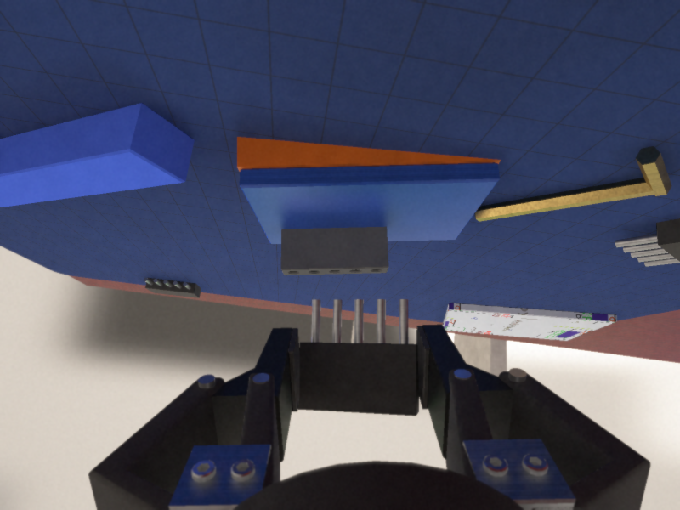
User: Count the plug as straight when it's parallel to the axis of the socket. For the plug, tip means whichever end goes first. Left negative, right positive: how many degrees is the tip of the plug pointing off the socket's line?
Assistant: 2°
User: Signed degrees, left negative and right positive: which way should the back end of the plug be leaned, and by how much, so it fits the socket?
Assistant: +2°
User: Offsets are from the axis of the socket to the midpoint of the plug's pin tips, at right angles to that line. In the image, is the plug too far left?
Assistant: No
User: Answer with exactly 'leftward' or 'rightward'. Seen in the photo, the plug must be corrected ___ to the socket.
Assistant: leftward
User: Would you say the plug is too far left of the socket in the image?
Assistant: No
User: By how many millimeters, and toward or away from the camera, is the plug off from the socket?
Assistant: 9.0 mm toward the camera.
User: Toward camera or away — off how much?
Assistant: 9.0 mm toward the camera.
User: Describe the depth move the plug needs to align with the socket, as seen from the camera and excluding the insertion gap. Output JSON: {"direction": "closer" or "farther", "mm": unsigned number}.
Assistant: {"direction": "farther", "mm": 9.0}
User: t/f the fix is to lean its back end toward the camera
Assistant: true
